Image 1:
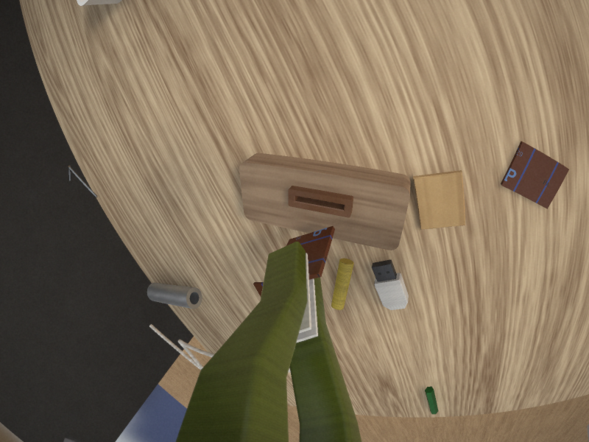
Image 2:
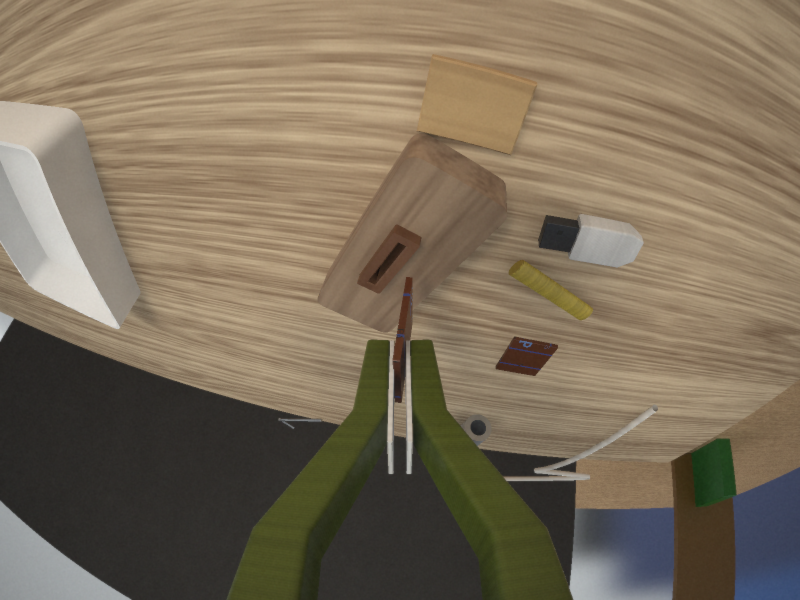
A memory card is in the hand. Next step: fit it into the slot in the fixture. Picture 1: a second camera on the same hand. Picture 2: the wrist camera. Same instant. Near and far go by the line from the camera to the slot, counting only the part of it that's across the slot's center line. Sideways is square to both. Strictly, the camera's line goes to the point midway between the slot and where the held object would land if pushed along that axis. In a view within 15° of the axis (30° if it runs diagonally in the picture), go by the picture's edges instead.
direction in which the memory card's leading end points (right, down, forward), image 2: [0.12, -0.73, 0.67]
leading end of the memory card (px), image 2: (409,302)
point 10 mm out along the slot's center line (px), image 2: (379,287)
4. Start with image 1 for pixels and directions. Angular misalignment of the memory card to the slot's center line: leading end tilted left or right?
left
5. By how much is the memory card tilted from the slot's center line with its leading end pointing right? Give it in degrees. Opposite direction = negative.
-5
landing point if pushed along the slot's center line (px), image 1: (318,222)
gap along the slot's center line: 10.3 mm
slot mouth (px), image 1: (318,203)
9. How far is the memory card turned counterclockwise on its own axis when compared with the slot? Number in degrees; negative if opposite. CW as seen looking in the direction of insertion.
29
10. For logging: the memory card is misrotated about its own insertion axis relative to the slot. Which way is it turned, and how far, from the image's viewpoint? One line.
counterclockwise 29 degrees
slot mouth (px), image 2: (385,266)
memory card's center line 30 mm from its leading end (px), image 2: (398,378)
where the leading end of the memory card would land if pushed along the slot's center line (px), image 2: (414,279)
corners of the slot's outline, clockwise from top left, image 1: (294,196), (343,205), (343,210), (294,201)
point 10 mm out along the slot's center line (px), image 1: (312,213)
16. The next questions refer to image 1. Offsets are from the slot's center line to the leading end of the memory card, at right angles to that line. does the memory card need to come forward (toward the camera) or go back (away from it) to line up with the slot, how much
forward, 10.4 mm
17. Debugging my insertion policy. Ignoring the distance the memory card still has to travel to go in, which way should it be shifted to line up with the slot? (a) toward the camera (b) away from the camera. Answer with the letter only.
a
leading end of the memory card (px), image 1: (311,234)
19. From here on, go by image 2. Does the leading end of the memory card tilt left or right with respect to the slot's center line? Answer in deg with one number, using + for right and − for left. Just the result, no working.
-2
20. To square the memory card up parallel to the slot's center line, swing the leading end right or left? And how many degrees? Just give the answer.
right, 2°
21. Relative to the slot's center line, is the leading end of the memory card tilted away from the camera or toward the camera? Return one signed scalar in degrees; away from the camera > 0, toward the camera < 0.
5
